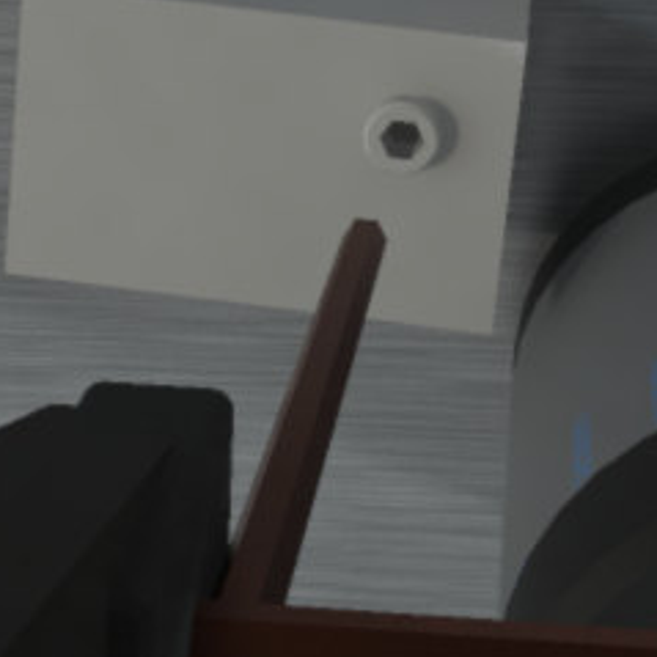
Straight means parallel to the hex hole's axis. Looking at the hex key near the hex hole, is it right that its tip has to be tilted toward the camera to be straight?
Yes
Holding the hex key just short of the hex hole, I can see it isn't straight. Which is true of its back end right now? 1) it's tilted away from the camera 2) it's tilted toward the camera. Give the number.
2
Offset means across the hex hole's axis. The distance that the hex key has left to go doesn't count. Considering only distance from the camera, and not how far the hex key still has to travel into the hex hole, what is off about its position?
It is too close to the camera
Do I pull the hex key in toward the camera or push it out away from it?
Push it out away from the camera, 0.7 mm.
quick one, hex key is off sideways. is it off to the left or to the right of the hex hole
to the left
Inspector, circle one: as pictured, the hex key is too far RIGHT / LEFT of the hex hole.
Left
